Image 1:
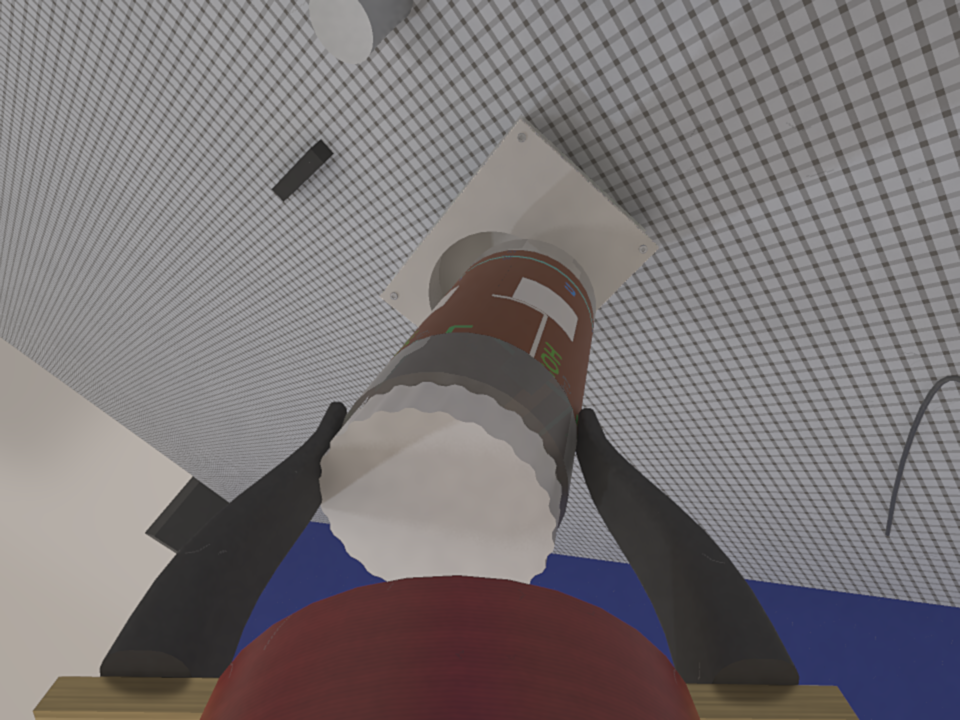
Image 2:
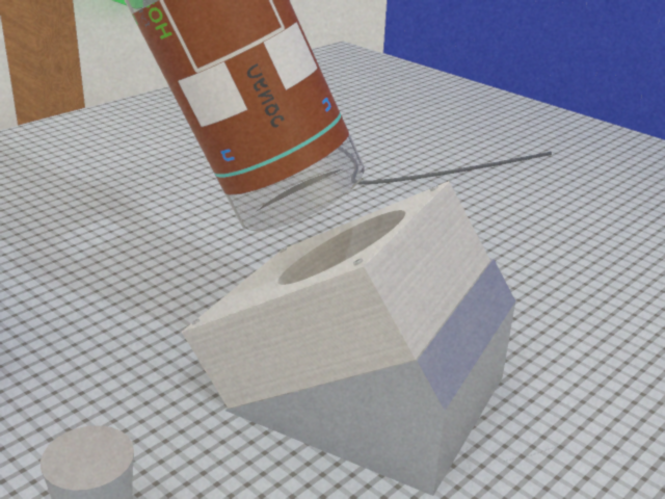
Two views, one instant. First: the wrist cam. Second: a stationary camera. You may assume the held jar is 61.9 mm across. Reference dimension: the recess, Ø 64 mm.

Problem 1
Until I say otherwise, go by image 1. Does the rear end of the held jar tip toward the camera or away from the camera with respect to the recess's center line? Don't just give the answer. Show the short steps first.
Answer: Leading end at (526, 305)
50 mm back along its center line: (505, 352)
If it were straight, that would be at (526, 346)
The difference has a component of 8.1 px away from the camera
At about 2.47 px/mm, that's 8.1 / 2.47 = 3.3 mm
Its rear end leans asin(3.3 / 50) = 4° that way, so its leading end points toward the camera
Final answer: away

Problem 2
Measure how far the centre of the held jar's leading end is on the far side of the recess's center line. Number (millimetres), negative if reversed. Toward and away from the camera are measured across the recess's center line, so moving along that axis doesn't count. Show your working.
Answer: Image 1: leading end at (526, 305), recess at (492, 296)
Image 2: leading end at (304, 198), recess at (341, 246)
Let g be the gap along the axis, d the offset away from image 1's camera, and s the offset to the right in image 1
s ≈ 16.9 mm
In image 1 it looks 1.1 mm out along the axis: 0.3 g + 0.95 d - 0.1 s = 1.1
In image 2 it looks 27.1 mm out along the axis: 0.98 g - 0.01 d + 0.18 s = 27.1
Solving: g = 24.5 mm, d = -4.8 mm
Final answer: -4.8

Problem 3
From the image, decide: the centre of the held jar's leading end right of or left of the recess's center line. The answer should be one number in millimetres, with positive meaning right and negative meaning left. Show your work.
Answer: Leading end at (526, 305), recess at (492, 296)
Gap along the axis ≈ 24.5 mm
Pushed straight in, it lands at (526, 290)
Its miss has a component of 34.1 px right
Scale that way ≈ 2.02 px/mm
Offset = 34.1 / 2.02 = 16.9 mm
Final answer: 16.9

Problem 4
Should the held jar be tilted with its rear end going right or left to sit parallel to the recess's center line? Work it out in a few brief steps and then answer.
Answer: Leading end at (526, 305)
50 mm back along its center line: (505, 352)
If it were straight, that would be at (526, 346)
The difference has a component of 20.1 px left
At about 2.67 px/mm, that's 20.1 / 2.67 = 7.5 mm
Its rear end leans asin(7.5 / 50) = 9° that way, so its leading end points right
Final answer: right
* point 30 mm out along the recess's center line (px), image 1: (488, 315)
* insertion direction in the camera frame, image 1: [0.08, -0.40, 0.91]
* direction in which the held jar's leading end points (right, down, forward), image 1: [0.23, -0.44, 0.87]
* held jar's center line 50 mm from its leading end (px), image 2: (255, 98)
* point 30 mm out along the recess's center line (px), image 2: (307, 187)
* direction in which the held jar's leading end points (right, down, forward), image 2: [0.41, 0.85, 0.33]
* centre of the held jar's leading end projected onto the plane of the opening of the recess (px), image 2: (330, 245)
